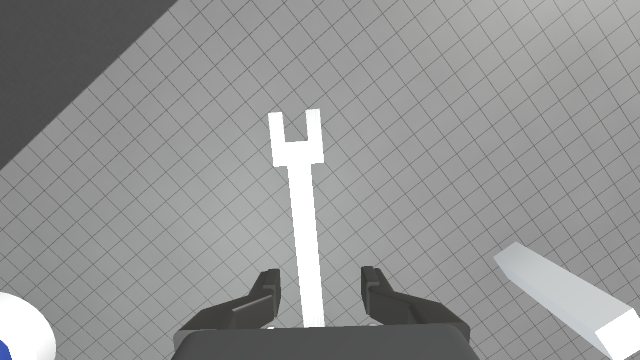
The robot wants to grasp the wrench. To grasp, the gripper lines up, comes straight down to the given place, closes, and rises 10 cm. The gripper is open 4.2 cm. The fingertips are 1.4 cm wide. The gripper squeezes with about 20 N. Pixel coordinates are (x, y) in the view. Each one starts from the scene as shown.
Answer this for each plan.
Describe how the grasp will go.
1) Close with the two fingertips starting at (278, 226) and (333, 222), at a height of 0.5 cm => It's held firmly, and lifts cleanly.
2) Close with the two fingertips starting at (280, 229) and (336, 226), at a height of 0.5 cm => It's held firmly, and lifts cleanly.
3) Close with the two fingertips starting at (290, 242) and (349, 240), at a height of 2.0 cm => The fingers miss it, and close on air.
